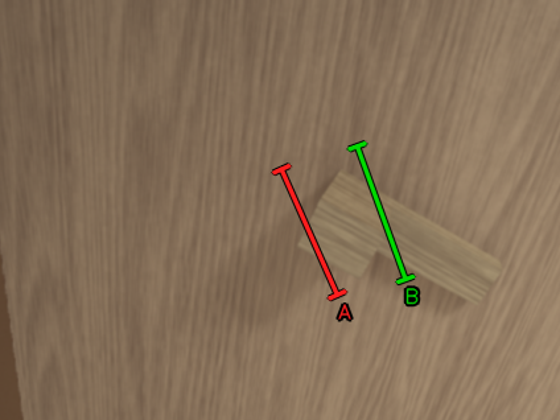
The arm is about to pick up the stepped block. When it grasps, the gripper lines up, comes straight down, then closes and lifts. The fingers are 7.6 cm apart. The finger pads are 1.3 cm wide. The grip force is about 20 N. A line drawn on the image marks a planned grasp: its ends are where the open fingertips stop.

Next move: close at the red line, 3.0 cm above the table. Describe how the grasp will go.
It slips out as the fingers close.
